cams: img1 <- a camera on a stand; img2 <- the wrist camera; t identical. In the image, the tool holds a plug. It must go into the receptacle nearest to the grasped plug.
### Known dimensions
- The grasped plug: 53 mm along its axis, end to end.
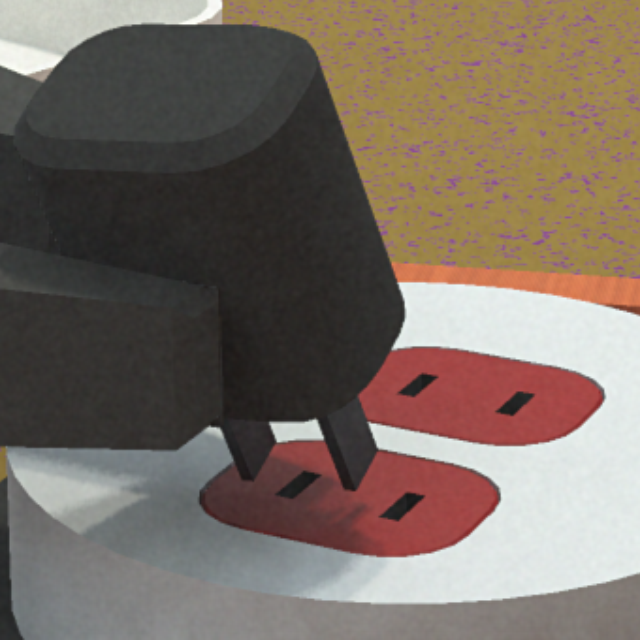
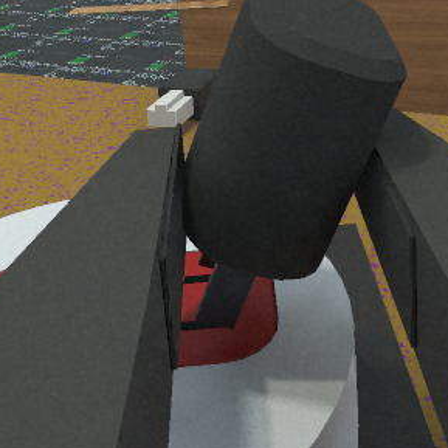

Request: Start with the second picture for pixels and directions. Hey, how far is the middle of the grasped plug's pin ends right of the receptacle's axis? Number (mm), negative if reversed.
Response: 2.0

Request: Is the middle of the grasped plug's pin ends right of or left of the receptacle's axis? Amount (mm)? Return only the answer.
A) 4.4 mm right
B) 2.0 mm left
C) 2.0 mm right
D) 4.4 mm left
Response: C

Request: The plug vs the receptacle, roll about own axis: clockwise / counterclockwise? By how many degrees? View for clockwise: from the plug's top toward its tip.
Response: 0.0°

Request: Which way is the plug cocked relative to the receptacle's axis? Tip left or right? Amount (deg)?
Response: Left, 22.2°

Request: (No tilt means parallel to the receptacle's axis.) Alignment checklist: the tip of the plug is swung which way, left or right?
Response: left

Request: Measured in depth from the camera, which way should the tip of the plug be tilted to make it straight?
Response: Toward the camera

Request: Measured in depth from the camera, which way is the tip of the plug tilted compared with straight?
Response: Away from the camera

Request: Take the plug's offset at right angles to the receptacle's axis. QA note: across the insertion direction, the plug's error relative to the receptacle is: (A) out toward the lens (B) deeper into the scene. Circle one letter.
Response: A

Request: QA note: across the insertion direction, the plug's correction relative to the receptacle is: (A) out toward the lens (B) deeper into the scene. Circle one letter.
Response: B
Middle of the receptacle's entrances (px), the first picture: (350, 495)
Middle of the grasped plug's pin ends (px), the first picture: (310, 467)
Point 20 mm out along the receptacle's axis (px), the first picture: (350, 325)
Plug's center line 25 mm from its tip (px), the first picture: (242, 295)
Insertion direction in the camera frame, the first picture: [-0.01, 0.96, 0.29]
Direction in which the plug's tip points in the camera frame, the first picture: [0.27, 0.79, 0.55]
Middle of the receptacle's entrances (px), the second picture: (202, 300)
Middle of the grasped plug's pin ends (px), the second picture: (214, 294)
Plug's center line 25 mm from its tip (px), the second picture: (263, 172)
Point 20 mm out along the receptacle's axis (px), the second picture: (192, 195)
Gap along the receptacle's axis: 3.5 mm
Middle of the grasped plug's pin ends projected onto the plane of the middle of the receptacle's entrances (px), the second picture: (216, 312)
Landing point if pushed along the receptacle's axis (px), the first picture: (311, 497)
